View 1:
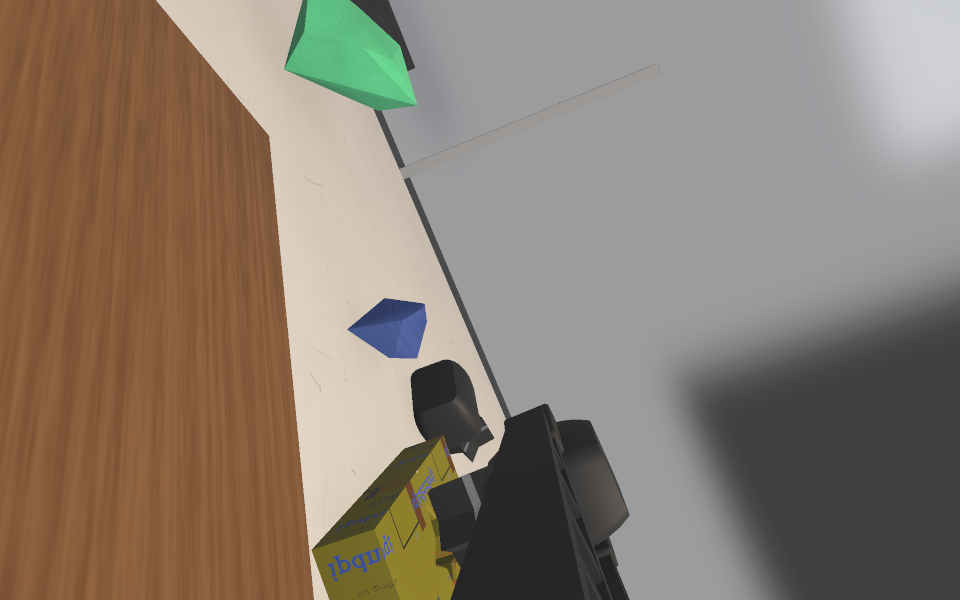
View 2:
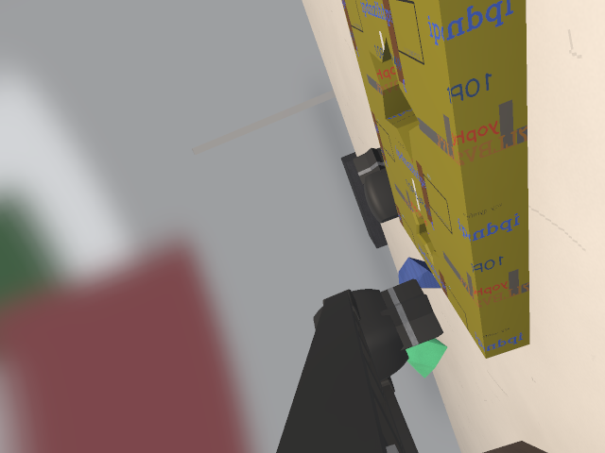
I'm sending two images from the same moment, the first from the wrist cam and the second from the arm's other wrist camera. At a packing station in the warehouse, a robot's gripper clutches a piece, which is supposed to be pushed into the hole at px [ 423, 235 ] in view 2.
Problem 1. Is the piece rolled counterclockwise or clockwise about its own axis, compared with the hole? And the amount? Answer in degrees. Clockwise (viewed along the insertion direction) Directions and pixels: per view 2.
3° counterclockwise
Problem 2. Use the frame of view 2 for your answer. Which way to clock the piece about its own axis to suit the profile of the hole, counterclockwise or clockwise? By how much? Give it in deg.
3° clockwise
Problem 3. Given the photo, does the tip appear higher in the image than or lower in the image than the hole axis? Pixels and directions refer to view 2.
Lower
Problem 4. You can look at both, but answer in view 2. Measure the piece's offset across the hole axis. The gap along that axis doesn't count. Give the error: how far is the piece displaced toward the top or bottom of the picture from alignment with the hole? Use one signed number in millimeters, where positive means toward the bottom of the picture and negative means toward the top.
+29 mm
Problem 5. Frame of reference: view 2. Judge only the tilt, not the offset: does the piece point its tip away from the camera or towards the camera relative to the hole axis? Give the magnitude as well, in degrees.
2° towards
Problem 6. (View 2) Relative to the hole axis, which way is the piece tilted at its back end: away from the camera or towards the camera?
Away
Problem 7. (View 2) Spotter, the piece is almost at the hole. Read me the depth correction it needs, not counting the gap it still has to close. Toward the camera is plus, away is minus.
-9 mm
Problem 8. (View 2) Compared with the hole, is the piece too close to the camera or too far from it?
Too close
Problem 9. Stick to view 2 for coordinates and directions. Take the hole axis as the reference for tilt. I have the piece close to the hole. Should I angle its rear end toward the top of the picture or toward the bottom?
Top
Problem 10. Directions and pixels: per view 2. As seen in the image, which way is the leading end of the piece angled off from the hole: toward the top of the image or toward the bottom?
top
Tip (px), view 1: [448, 528]
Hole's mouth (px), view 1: [445, 542]
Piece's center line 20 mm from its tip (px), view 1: [517, 500]
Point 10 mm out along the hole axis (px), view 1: [475, 533]
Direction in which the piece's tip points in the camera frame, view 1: [-0.91, 0.40, 0.13]
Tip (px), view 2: [430, 308]
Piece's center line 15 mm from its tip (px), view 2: [394, 322]
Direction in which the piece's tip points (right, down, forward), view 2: [0.91, -0.40, -0.13]
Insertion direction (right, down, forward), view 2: [0.93, -0.36, -0.09]
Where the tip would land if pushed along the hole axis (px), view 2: [456, 299]
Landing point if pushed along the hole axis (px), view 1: [411, 540]
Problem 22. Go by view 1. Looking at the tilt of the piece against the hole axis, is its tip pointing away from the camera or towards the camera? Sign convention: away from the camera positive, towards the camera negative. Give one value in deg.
+1
